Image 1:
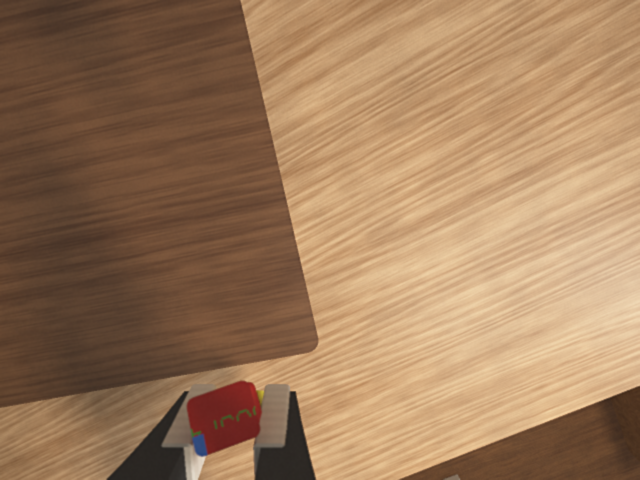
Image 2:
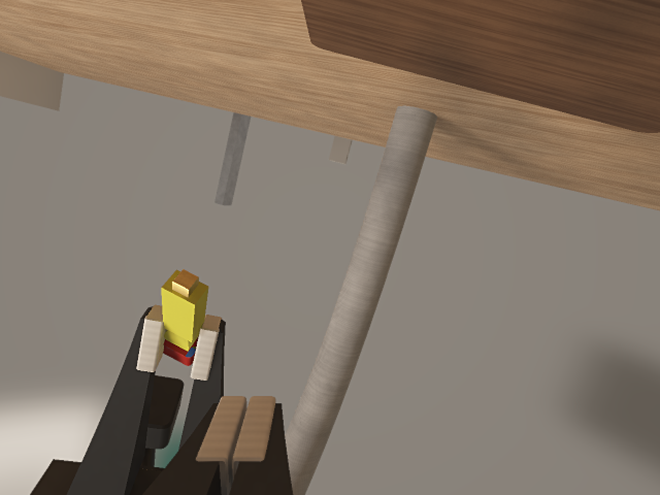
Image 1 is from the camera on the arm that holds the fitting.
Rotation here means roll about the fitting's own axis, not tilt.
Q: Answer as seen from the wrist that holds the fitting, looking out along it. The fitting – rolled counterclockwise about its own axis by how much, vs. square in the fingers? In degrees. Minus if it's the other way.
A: 19

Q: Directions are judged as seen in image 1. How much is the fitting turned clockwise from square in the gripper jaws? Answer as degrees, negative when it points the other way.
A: -19

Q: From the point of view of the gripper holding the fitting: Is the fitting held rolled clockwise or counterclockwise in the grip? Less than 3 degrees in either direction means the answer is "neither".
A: counterclockwise

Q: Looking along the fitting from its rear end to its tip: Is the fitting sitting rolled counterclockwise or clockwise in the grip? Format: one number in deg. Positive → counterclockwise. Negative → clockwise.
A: 19
